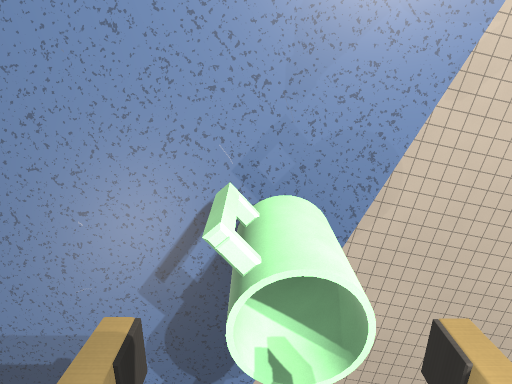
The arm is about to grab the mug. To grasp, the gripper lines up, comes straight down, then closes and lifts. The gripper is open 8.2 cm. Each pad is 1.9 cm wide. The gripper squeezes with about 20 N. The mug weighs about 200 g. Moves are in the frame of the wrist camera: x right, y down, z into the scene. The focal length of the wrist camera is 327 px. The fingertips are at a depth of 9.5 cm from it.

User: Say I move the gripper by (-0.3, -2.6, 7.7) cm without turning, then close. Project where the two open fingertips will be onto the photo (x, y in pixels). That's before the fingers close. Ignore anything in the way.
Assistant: (188, 226) and (343, 227)

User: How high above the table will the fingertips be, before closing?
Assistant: 5.9 cm

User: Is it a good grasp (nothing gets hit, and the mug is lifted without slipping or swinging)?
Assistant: Yes.

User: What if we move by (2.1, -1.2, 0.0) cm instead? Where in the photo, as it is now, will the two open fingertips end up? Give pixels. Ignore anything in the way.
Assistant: (218, 305) and (499, 306)
